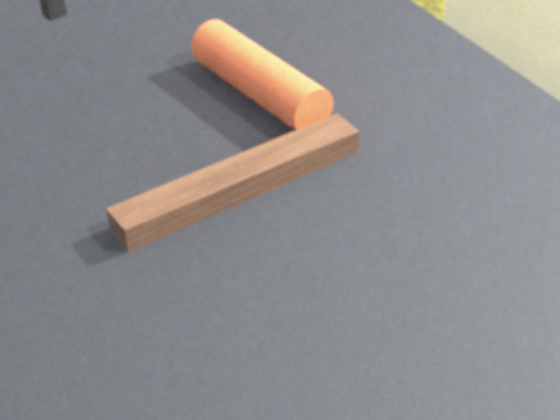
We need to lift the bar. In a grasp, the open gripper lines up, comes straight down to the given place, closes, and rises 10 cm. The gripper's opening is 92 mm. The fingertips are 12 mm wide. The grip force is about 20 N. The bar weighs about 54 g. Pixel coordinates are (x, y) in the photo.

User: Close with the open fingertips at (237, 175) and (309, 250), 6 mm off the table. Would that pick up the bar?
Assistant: No
